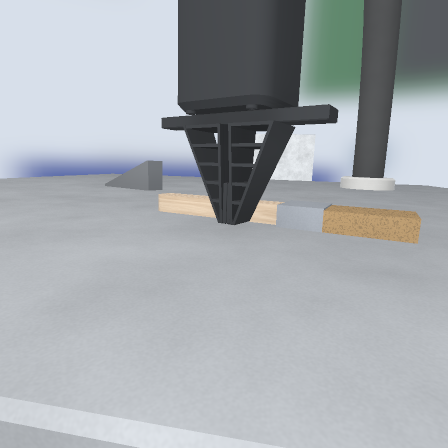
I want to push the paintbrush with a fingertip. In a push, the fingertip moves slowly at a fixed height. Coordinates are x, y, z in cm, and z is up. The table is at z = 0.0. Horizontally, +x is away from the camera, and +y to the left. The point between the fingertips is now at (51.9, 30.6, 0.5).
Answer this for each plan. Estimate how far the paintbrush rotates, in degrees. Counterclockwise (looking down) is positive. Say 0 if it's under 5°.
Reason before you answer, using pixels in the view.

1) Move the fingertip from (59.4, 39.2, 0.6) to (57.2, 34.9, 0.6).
Center of mass: (280, 212)
Path: (118, 199) to (169, 205)
Looking along the push, its line passes 1.2 cm right of the center of mass.
The fingertip meets that side 57° from head-on, so it slides along it, and the force ends up near the center of mass.
Answer: 0
